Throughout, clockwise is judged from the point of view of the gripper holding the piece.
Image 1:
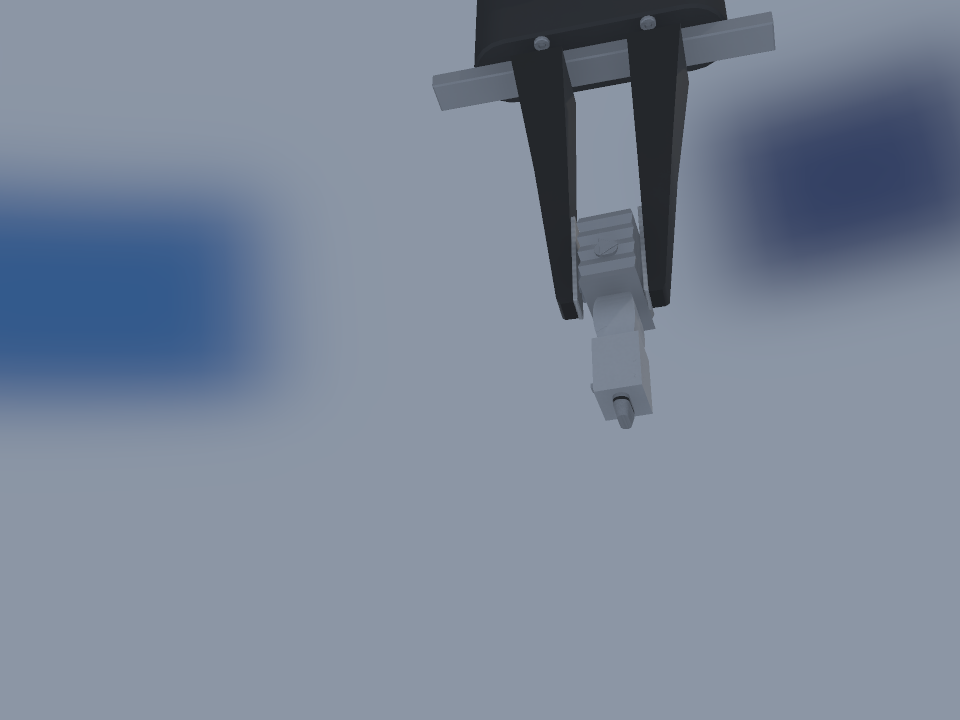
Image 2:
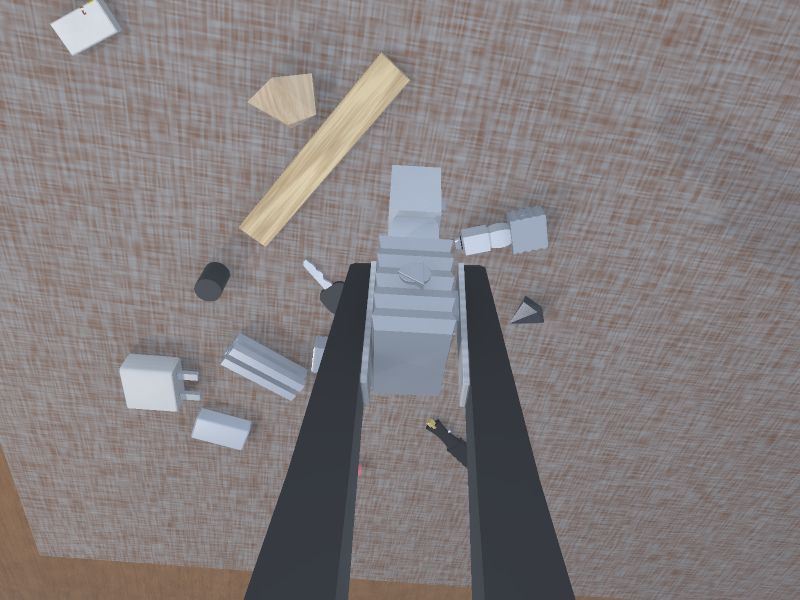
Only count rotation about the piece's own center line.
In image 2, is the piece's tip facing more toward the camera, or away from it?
Away
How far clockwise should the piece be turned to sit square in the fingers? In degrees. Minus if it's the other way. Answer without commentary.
-3
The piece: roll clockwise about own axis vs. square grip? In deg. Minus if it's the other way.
3
